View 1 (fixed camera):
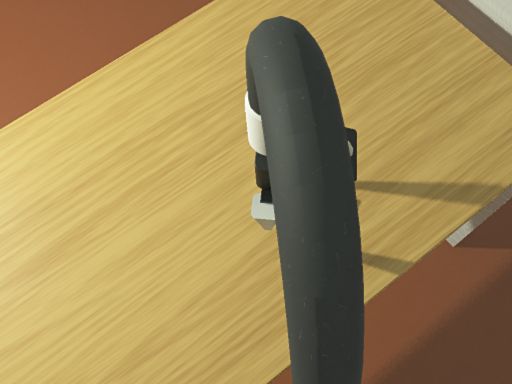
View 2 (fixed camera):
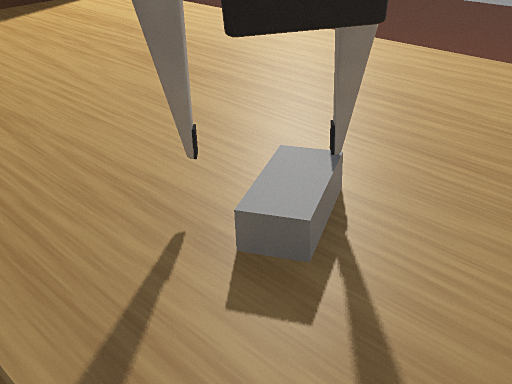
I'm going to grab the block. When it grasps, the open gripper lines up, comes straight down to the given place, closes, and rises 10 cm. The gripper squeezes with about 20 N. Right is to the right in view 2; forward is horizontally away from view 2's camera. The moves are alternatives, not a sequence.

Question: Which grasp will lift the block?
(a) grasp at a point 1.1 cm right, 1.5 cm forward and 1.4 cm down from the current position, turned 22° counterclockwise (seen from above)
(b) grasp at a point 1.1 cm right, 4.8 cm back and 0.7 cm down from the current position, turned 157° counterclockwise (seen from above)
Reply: (b)
